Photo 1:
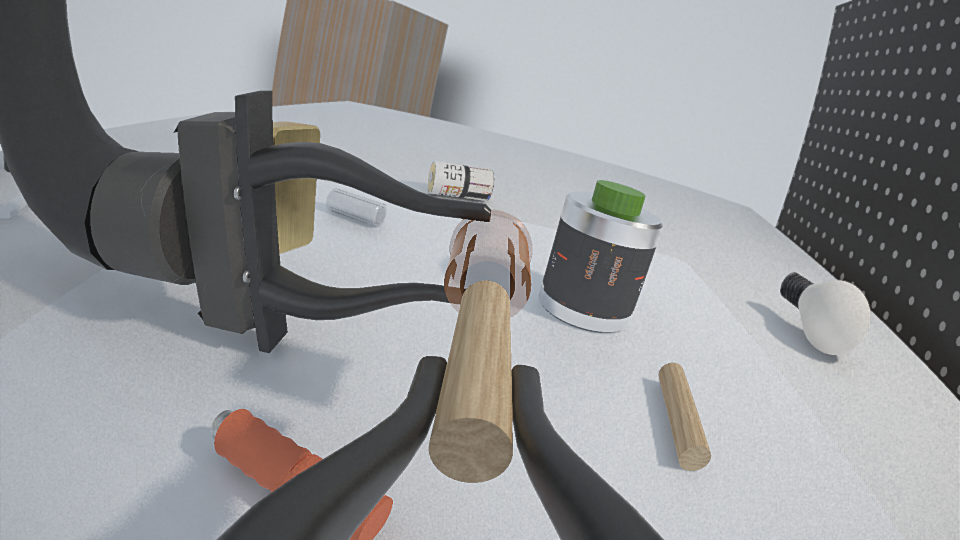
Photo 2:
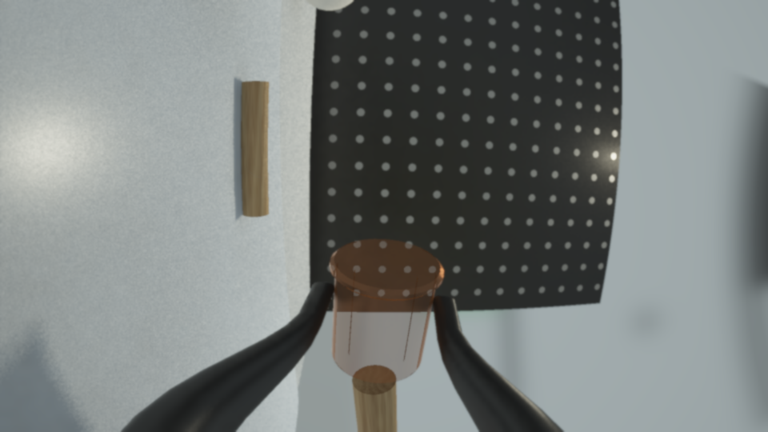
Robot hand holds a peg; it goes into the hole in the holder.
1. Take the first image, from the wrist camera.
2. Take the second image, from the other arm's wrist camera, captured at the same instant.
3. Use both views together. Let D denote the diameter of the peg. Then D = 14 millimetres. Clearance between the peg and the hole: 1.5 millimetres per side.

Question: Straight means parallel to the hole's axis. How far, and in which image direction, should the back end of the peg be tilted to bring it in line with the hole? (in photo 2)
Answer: 7.4° to the left
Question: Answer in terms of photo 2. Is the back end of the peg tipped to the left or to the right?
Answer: right
